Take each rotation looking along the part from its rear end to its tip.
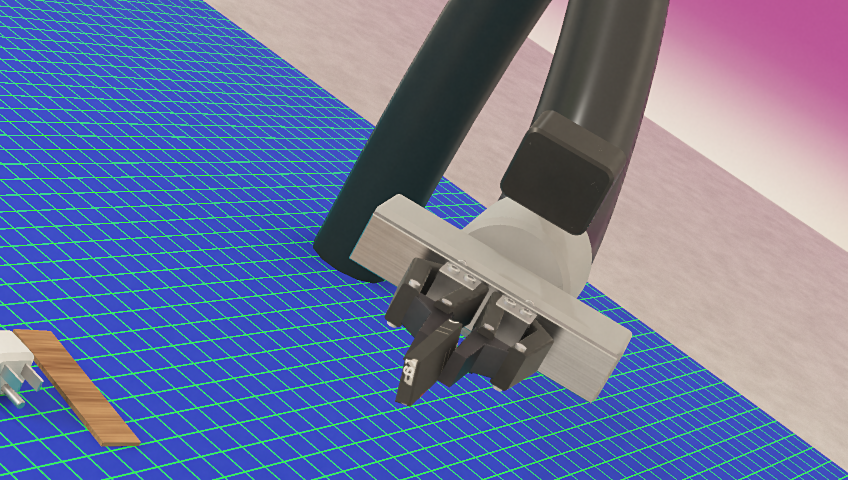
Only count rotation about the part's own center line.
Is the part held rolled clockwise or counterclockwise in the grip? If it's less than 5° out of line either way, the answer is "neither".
clockwise
